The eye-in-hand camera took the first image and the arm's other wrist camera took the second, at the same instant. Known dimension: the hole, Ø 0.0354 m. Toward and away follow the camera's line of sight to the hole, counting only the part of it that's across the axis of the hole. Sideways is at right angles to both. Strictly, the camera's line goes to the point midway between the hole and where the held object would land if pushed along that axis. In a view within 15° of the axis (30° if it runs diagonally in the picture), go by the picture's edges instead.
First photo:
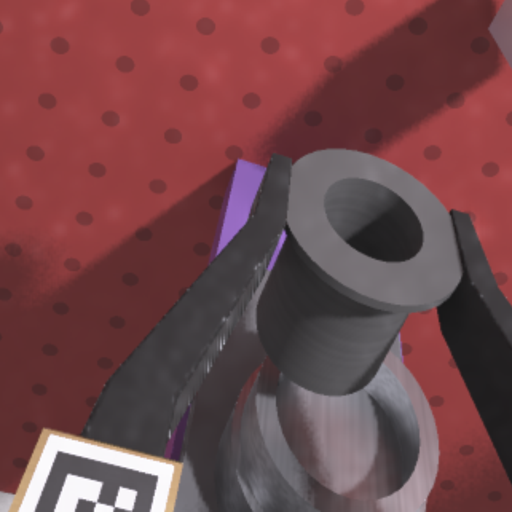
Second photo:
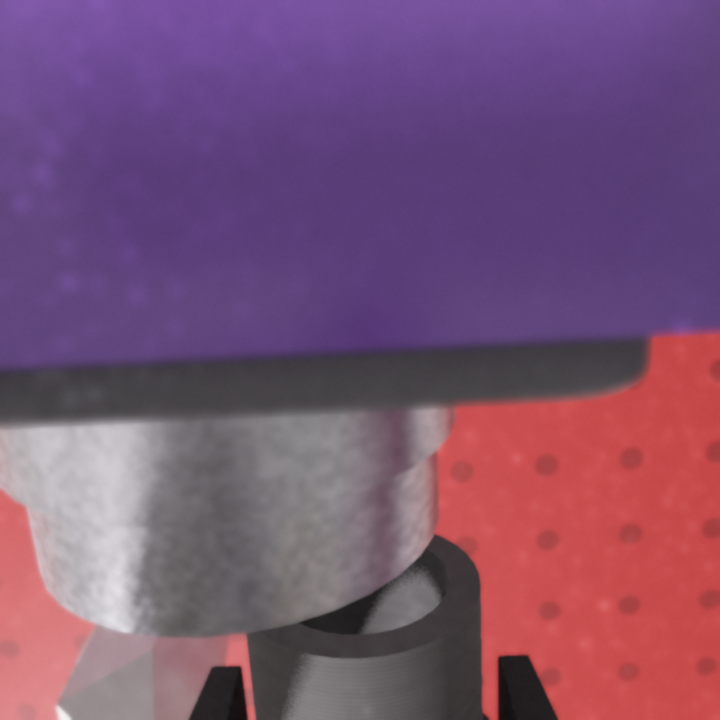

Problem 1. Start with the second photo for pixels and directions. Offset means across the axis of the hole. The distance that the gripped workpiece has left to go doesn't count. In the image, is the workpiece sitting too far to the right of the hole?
Yes
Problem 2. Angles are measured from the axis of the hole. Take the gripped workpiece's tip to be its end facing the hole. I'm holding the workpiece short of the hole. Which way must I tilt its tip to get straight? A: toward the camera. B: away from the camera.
A
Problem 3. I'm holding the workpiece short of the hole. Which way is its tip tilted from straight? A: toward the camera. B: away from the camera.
B
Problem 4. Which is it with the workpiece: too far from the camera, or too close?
Too far from the camera, 5.0 mm.
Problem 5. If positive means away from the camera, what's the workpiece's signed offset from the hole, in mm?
+5.0 mm
